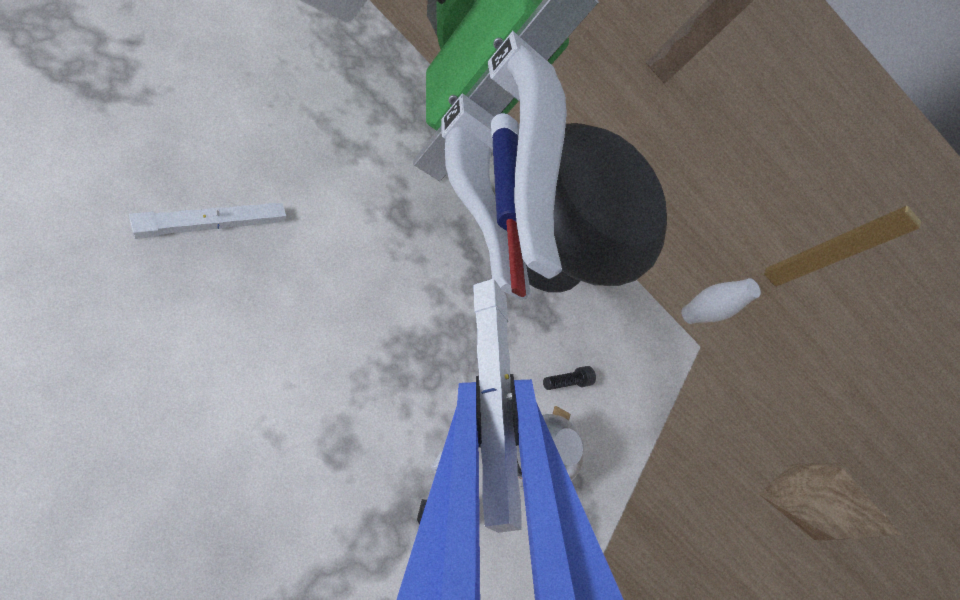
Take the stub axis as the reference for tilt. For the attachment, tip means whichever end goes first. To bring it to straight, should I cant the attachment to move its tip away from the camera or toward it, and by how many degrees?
Tip away from the camera, 2°
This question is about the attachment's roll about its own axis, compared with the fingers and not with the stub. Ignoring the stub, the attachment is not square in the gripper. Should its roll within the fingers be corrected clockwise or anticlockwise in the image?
Clockwise
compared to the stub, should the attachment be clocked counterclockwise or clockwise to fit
counterclockwise
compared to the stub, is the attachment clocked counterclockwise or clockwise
clockwise
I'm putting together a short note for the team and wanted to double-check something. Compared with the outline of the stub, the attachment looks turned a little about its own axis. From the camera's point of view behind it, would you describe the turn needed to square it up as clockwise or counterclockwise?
Counterclockwise
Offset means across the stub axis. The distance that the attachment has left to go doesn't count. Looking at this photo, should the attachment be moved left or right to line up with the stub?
It should be moved right.
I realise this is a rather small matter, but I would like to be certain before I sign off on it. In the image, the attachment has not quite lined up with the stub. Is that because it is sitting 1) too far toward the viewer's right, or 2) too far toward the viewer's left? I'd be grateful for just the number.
2
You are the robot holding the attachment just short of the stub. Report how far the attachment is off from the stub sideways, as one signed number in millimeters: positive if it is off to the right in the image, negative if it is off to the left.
-8.9 mm
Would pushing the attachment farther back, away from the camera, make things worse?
No
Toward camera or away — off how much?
8.2 mm toward the camera.
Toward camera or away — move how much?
8.2 mm away from the camera.
